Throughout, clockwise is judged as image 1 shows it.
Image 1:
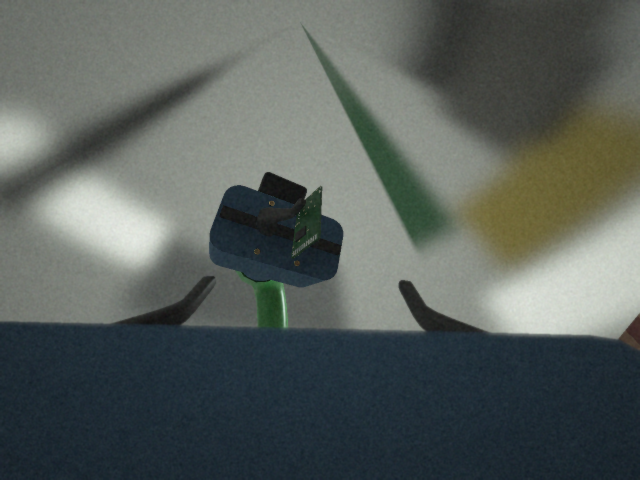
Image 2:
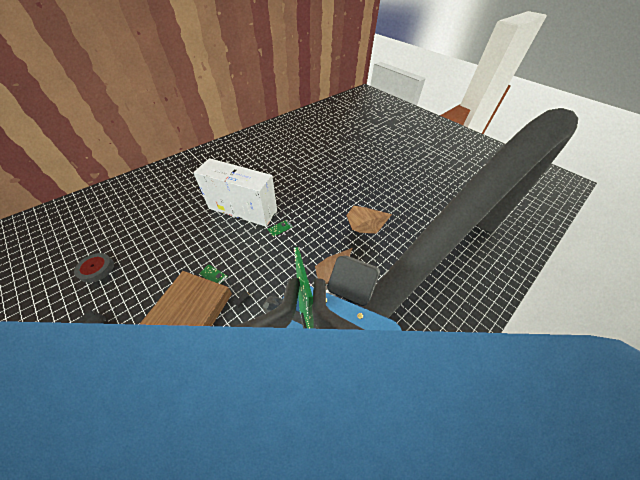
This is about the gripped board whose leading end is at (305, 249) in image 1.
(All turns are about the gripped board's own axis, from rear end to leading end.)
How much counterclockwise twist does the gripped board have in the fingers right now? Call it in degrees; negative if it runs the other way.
-16
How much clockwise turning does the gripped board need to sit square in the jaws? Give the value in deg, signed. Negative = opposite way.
-16
